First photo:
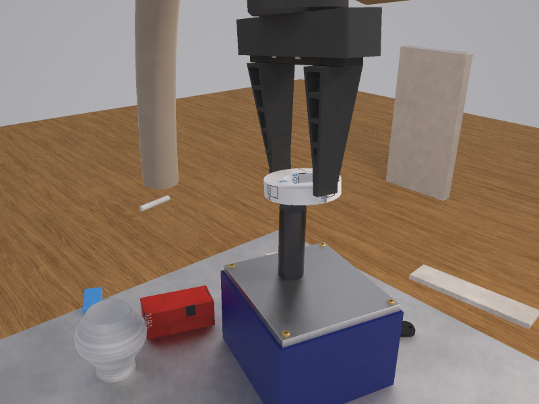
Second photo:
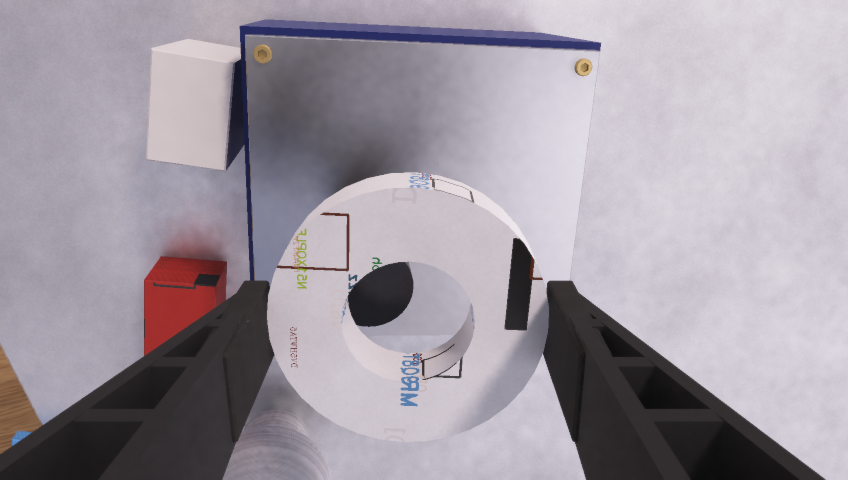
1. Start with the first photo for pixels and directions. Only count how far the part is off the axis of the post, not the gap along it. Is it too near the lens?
Yes

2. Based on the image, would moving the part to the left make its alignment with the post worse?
No

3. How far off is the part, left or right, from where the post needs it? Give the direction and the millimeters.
7 mm right

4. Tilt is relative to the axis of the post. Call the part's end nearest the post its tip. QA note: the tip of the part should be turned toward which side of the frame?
Left

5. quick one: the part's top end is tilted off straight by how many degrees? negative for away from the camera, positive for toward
-6°
